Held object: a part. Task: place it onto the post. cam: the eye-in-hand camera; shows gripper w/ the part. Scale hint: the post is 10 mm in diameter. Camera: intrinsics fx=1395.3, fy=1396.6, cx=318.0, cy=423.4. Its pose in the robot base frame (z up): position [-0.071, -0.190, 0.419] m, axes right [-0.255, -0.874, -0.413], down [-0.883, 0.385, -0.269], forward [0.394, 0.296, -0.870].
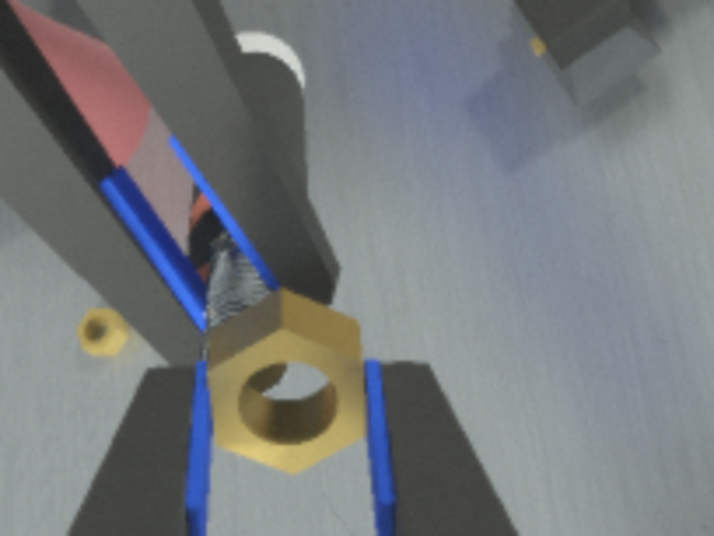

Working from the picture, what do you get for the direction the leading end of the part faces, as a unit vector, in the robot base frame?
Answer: [0.84, 0.04, -0.54]
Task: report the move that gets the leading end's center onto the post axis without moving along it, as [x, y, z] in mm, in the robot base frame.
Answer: [0.9, 4.0, 1.8]
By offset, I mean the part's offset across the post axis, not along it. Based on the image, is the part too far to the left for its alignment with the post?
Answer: No
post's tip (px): (246, 361)
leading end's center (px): (287, 360)
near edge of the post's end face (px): (246, 323)
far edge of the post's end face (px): (246, 397)
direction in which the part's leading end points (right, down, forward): [-0.03, -0.58, 0.82]
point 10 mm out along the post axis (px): (245, 414)
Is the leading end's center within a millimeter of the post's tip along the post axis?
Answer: yes
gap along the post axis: 0 mm
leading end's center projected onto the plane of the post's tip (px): (287, 359)
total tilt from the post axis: 0°
